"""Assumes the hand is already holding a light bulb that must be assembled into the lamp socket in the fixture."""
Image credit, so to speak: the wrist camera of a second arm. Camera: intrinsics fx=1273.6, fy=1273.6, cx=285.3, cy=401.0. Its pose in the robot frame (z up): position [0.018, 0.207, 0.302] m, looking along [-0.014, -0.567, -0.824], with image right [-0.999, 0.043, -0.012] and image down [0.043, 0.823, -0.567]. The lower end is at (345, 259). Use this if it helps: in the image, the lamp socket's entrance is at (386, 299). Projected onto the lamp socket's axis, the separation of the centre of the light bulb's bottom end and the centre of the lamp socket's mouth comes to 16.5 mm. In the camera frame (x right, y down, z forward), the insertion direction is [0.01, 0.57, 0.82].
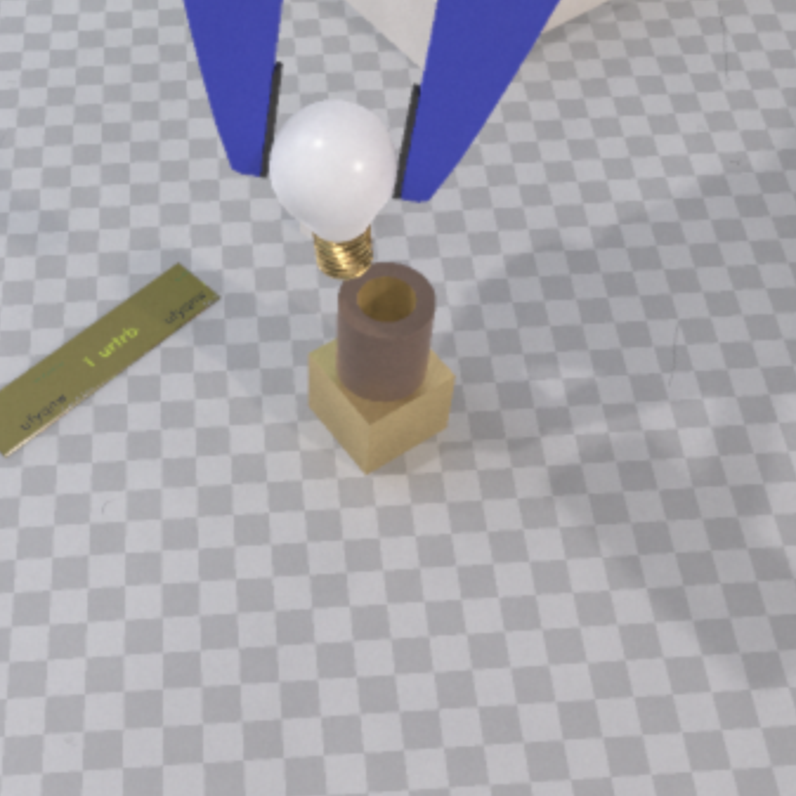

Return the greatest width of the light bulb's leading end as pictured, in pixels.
56 px
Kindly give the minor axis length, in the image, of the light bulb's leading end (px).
41 px
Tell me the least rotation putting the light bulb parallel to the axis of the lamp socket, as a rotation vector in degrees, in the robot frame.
[-1, -6, 0]
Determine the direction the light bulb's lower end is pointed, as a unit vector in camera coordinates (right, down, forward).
[0.12, 0.58, 0.81]
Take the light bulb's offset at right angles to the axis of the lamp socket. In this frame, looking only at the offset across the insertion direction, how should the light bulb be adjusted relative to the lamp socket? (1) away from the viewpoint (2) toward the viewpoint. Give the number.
1
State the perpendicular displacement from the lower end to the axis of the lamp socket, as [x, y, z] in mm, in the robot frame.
[-11.0, -0.6, 0.0]
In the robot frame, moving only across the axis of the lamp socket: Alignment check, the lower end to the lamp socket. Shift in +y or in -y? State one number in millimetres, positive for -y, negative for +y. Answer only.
+0.6
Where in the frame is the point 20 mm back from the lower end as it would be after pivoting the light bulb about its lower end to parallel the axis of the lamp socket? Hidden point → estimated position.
(347, 201)
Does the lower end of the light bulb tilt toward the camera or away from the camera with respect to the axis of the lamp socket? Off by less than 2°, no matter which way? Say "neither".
neither
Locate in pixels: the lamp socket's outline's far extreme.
(388, 276)
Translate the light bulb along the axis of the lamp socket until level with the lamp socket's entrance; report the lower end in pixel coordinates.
(343, 302)
